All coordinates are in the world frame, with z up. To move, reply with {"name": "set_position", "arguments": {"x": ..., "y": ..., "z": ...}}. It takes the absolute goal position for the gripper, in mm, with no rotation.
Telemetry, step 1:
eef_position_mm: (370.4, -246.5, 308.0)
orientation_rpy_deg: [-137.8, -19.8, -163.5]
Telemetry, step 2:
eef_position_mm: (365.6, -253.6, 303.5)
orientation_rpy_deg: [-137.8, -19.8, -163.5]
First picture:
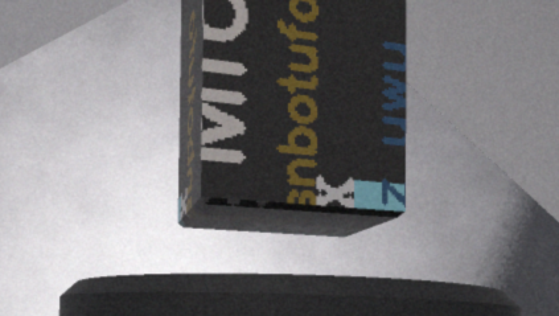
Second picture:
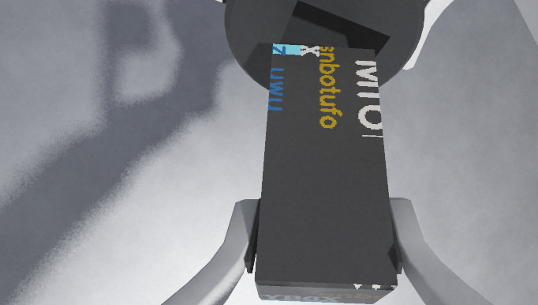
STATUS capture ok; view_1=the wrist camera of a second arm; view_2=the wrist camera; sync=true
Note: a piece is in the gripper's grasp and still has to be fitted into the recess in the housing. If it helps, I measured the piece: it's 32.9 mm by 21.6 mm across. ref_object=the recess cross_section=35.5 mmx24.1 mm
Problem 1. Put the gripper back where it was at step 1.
{"name": "set_position", "arguments": {"x": 370.4, "y": -246.5, "z": 308.0}}
